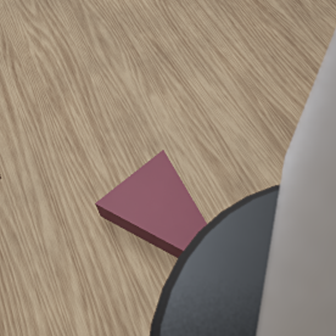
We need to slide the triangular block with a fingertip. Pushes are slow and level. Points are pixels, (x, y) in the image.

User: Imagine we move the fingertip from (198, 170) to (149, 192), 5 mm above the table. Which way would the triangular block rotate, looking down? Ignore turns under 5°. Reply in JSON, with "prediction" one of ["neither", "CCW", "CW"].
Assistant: {"prediction": "CCW"}
